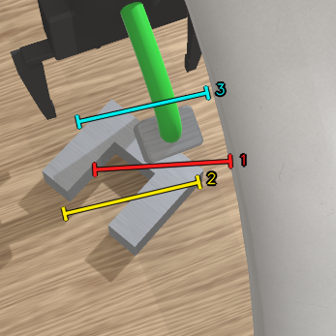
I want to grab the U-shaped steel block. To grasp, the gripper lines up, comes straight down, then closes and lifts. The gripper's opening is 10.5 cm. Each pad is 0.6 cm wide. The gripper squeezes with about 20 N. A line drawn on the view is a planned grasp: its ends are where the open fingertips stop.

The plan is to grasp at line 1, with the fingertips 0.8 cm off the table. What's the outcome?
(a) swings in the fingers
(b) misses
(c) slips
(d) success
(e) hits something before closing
e
